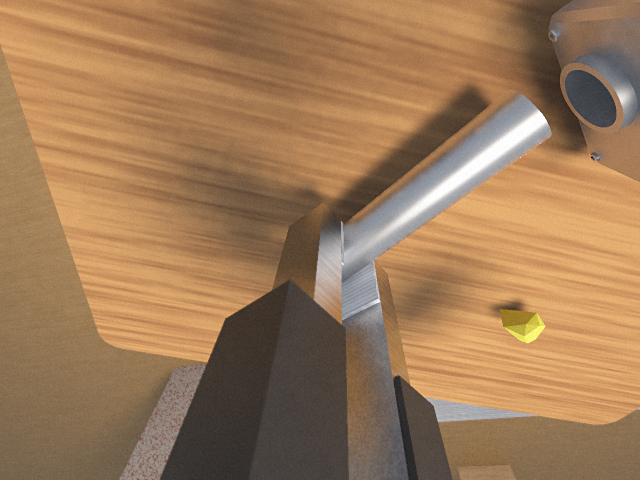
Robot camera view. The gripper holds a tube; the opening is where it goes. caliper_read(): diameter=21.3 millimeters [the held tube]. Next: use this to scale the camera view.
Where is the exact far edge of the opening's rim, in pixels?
(573, 107)
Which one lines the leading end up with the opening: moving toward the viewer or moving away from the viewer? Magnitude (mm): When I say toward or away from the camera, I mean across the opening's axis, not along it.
Away, 0.6 mm
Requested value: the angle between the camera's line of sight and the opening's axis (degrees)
67 degrees
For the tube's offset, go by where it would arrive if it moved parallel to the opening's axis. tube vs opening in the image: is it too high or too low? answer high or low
high
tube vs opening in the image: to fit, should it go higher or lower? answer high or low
low
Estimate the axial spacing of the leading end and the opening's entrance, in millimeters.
15.5 mm
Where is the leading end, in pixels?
(528, 114)
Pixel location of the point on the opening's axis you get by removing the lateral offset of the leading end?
(538, 130)
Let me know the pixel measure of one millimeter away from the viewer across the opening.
1.8
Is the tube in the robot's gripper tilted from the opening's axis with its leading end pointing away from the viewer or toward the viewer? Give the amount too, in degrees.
Toward, 3 degrees
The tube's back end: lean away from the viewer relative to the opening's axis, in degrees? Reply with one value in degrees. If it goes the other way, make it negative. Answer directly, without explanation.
3
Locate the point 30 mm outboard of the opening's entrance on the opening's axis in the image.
(496, 156)
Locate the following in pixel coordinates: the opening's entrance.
(588, 99)
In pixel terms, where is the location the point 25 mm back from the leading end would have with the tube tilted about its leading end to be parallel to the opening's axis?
(458, 158)
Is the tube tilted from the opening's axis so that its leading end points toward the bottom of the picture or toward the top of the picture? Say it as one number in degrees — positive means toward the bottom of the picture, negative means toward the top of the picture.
-5
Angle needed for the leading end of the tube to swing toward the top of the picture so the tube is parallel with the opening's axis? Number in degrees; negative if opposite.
-5
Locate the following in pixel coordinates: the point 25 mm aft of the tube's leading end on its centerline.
(462, 163)
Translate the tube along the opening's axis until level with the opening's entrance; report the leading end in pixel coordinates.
(577, 82)
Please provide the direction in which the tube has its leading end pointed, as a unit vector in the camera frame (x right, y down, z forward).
[0.70, -0.58, -0.41]
